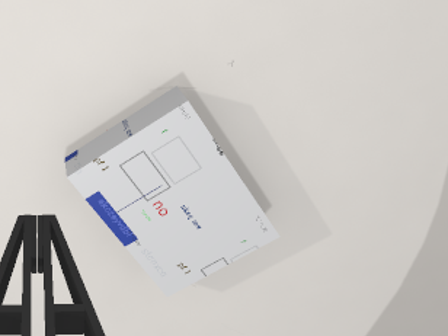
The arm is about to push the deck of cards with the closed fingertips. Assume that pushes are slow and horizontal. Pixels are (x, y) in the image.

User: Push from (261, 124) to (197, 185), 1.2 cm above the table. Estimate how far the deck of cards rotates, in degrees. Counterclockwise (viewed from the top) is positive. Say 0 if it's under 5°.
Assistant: 0
